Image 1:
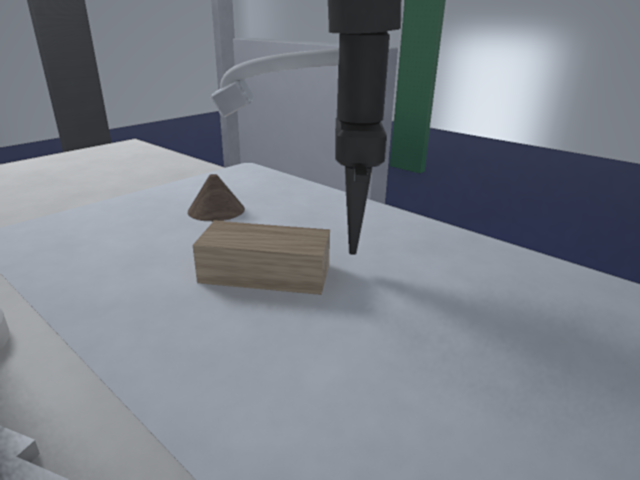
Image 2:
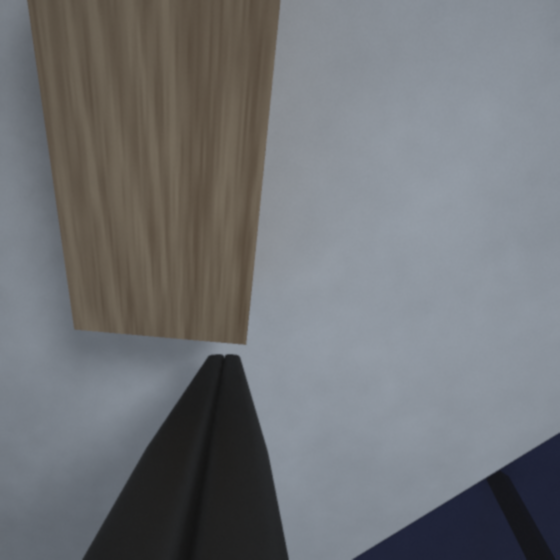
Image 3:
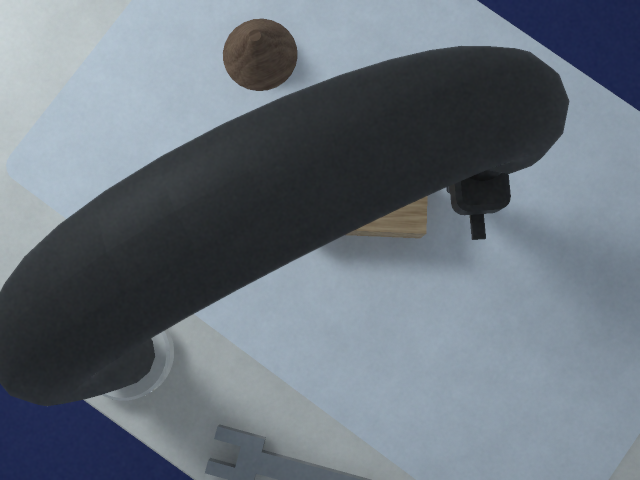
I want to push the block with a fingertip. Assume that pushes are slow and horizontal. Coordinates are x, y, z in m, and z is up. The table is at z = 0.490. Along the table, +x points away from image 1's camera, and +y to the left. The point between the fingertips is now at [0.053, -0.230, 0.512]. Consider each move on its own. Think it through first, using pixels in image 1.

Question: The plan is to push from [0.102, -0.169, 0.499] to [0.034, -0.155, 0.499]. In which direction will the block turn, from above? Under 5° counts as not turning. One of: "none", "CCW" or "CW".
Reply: Center of mass: [264, 255]
Path: [297, 242] to [280, 271]
Looking along the push, its line passes 0.019 m left of the center of mass.
Pushing on the left turns it clockwise.
Answer: CW

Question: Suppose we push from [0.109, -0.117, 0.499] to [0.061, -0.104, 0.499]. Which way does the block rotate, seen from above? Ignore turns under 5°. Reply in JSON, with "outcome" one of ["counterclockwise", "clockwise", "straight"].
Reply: Center of mass: [264, 255]
Path: [253, 239] to [234, 258]
Looking along the push, its line passes 0.038 m right of the center of mass.
Pushing on the right turns it counterclockwise.
Answer: {"outcome": "counterclockwise"}

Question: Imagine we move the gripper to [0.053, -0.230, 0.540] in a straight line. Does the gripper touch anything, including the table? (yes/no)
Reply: Path of the gripper's tip: [352, 252] to [353, 229]
Height above the table: 0.022 m to 0.050 m
Nothing is in the way.
Answer: no

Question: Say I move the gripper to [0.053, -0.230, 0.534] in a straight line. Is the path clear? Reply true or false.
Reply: Path of the gripper's tip: [352, 252] to [353, 234]
Height above the table: 0.022 m to 0.044 m
Nothing is in the way.
Answer: true

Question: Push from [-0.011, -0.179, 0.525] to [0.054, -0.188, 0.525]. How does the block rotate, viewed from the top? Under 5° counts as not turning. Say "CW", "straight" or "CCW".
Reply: Center of mass: [264, 255]
Path: [302, 272] to [313, 241]
Looking along the push, its line passes 0.048 m right of the center of mass.
Pushing on the right turns it counterclockwise.
Answer: CCW
